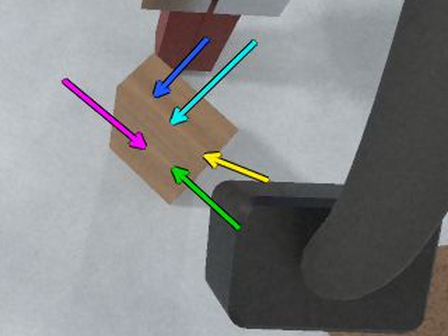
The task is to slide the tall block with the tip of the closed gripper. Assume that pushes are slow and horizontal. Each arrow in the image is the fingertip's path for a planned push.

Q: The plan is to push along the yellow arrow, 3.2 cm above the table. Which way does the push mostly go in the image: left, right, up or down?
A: left

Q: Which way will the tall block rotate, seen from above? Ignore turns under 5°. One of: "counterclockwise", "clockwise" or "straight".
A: straight
